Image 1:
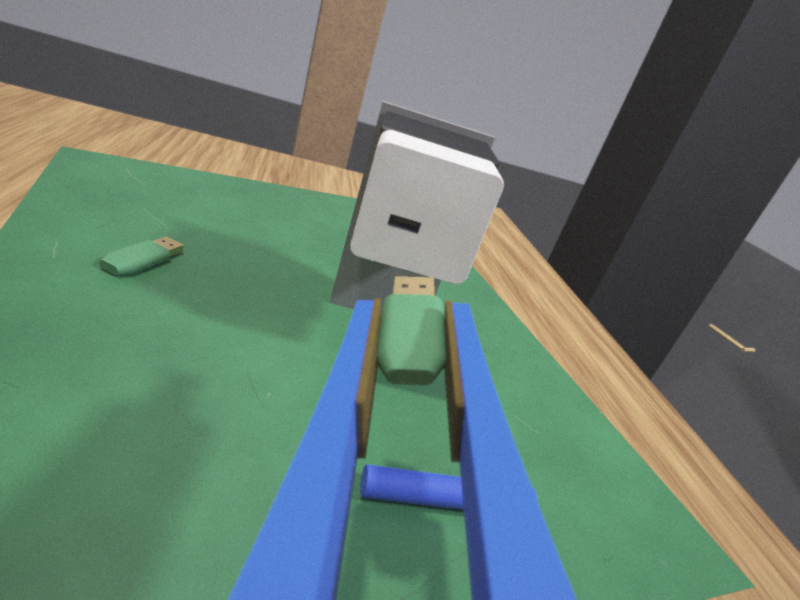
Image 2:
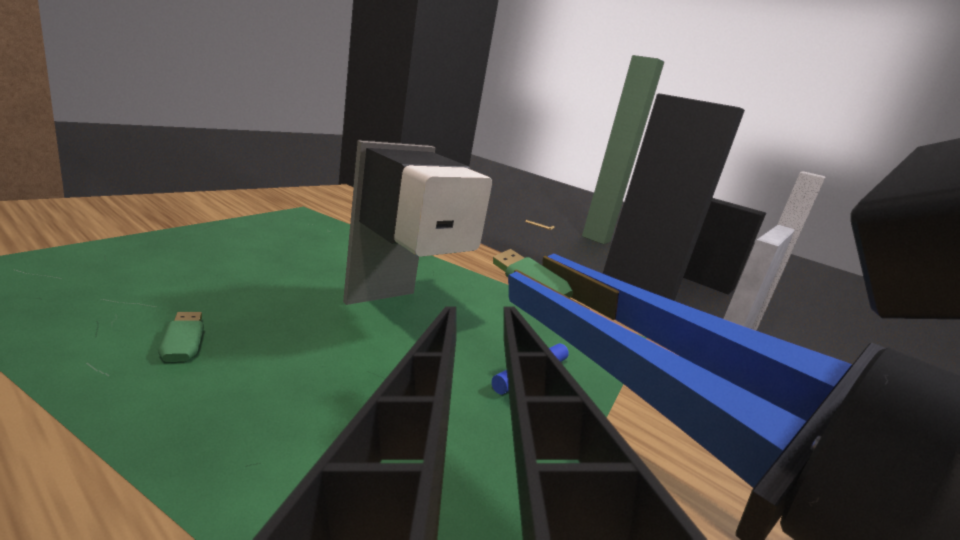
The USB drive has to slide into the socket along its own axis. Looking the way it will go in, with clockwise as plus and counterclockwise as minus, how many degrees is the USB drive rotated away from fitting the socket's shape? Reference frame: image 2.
-15.9°
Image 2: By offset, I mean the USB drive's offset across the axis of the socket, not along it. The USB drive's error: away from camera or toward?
Away from the camera.
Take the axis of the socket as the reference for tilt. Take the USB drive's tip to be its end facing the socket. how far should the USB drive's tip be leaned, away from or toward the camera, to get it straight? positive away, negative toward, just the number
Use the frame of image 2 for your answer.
+2.0°
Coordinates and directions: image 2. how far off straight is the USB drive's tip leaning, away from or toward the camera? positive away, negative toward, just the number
-2.0°
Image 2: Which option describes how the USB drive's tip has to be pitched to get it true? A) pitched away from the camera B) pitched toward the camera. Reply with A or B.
A
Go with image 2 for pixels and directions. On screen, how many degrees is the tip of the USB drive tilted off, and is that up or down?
3.9°, up
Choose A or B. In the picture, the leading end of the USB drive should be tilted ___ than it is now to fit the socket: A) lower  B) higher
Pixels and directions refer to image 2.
A
